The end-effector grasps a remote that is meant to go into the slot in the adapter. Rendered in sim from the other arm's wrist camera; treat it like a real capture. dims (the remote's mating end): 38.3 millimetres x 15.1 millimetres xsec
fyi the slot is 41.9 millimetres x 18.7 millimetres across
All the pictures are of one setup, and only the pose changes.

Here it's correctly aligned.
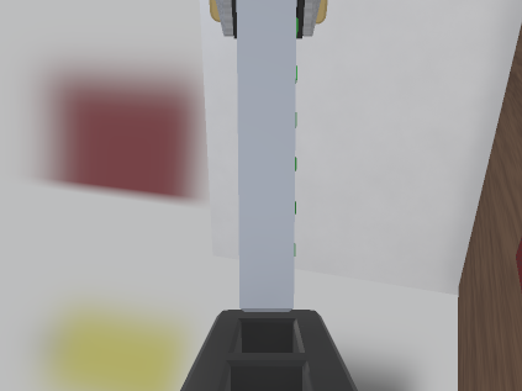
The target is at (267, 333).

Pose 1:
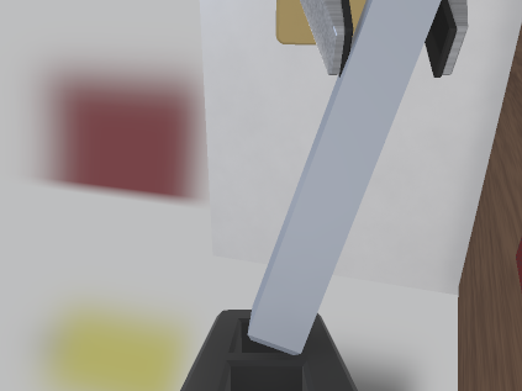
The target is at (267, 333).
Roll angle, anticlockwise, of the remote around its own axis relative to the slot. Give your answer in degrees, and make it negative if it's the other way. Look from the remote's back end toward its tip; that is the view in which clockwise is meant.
0

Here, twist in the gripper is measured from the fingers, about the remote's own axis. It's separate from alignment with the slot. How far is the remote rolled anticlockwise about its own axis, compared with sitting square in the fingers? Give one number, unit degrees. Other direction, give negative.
0

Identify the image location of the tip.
(272, 331)

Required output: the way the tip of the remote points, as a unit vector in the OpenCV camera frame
[-0.35, 0.92, 0.17]

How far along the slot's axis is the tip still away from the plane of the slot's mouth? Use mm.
3 mm

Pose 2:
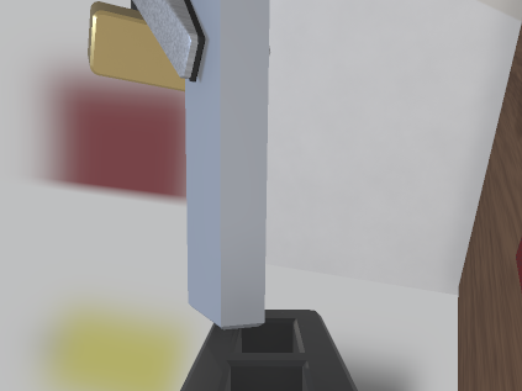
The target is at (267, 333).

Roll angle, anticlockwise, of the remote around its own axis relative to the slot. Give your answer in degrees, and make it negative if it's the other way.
24

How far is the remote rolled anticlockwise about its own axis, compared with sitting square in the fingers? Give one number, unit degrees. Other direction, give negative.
0

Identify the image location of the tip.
(223, 316)

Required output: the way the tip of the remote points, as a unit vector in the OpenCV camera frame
[-0.02, 0.98, 0.19]

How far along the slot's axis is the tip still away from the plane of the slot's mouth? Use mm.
2 mm
